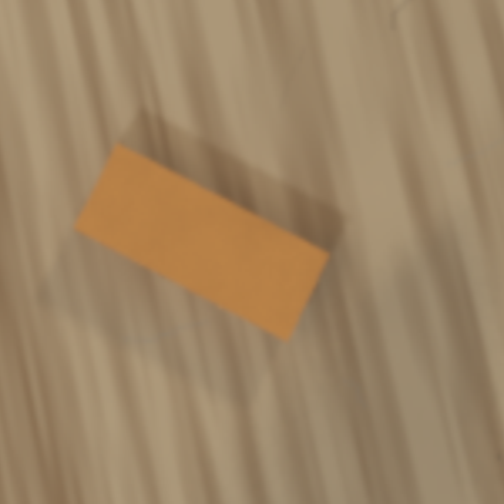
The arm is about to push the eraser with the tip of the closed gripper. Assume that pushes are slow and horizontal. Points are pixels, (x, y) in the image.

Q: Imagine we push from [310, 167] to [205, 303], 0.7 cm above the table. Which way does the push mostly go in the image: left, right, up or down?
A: down

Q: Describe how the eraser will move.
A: It slides, and turns clockwise by about 50° (seen from above).
